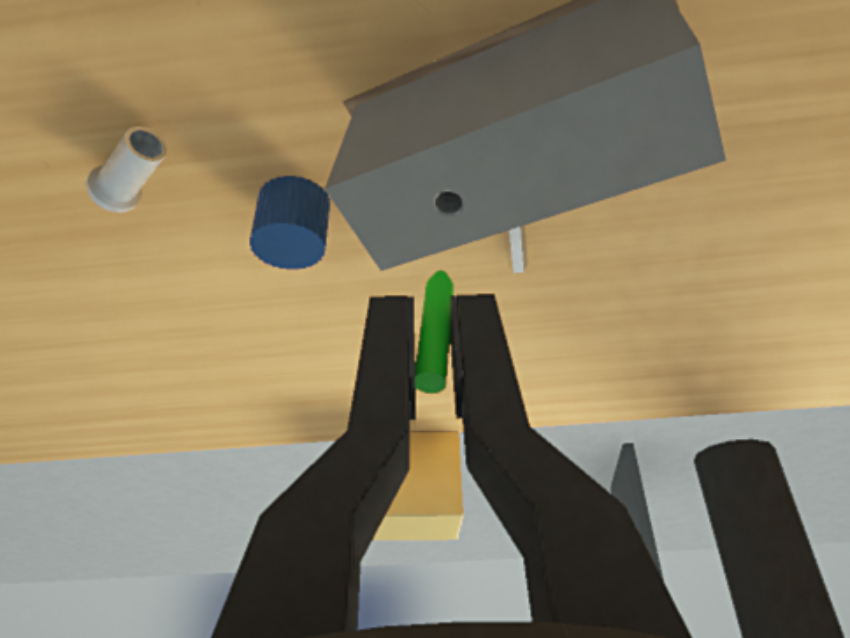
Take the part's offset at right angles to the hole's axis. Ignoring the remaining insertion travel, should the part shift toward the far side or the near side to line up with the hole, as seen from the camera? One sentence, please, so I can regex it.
It should shift toward the near side.

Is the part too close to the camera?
No.

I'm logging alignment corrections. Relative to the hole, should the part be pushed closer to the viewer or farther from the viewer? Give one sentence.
It should be pushed closer to the viewer.
